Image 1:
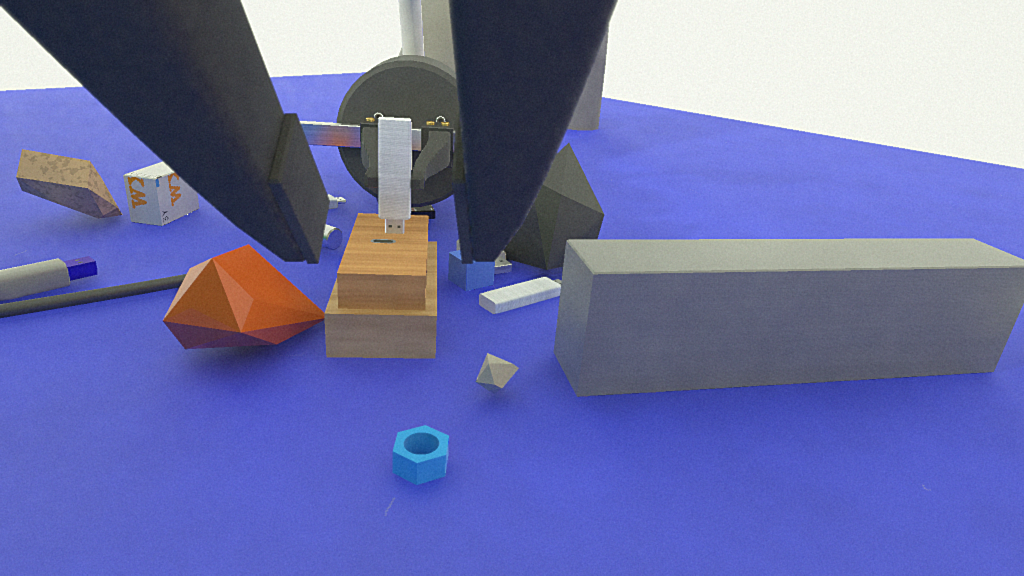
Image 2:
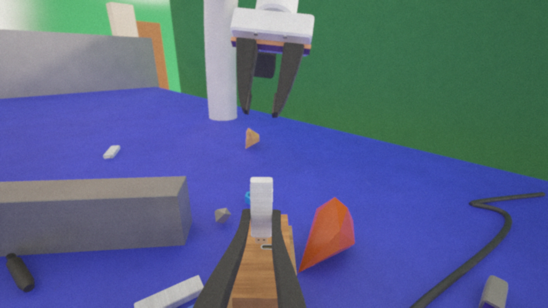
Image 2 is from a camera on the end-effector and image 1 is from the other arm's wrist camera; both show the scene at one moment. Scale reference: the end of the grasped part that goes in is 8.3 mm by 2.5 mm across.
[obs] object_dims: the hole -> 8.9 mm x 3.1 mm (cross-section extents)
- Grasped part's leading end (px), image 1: (394, 232)
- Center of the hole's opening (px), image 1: (383, 241)
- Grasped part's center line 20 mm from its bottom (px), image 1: (394, 187)
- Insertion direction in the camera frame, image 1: [-0.07, 0.91, 0.41]
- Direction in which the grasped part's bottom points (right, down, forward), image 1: [-0.07, 0.92, 0.39]
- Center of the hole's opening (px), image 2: (268, 246)
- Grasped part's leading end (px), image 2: (261, 242)
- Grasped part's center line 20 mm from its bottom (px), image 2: (261, 218)
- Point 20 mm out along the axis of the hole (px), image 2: (269, 222)
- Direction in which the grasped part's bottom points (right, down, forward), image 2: [-0.02, 0.91, 0.41]
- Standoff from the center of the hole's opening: 4 mm
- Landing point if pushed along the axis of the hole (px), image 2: (261, 246)
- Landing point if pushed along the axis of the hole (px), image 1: (394, 241)
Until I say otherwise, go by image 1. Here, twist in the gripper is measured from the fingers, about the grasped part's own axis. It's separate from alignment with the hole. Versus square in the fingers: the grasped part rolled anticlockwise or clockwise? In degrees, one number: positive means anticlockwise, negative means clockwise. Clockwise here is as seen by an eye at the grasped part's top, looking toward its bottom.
2
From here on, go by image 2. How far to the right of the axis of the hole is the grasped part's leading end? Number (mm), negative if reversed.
-5
